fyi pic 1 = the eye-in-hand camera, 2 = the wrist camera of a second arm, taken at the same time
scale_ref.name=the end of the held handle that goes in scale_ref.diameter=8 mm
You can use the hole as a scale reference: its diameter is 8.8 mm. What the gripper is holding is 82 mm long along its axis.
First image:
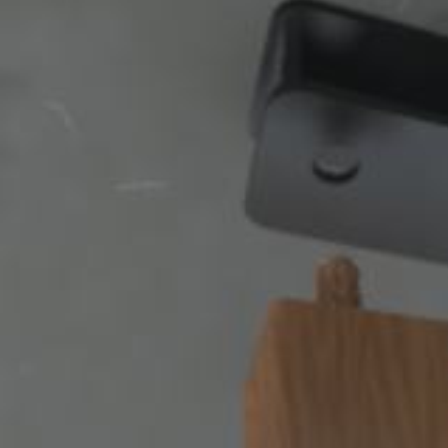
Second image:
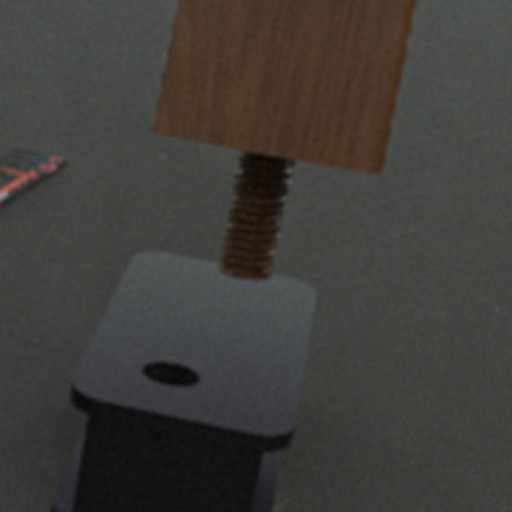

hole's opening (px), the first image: [335, 165]
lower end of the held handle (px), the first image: [337, 269]
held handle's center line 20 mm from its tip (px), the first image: [343, 364]
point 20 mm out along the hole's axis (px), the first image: [335, 254]
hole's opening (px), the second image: [171, 374]
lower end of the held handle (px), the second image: [244, 272]
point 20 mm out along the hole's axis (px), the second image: [196, 244]
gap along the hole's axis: 17 mm
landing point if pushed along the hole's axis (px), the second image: [221, 378]
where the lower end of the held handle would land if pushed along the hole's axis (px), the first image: [337, 197]

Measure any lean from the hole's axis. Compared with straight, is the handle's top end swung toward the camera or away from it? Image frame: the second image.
The top end is swung away from the camera.

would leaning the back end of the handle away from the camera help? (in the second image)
no

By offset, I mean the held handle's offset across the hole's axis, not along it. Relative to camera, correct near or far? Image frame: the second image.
Near

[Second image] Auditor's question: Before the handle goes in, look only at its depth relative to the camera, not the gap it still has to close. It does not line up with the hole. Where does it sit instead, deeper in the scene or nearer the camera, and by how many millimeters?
Deeper in the scene, 2 mm

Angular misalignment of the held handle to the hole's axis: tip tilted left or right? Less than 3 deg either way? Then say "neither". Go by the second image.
neither
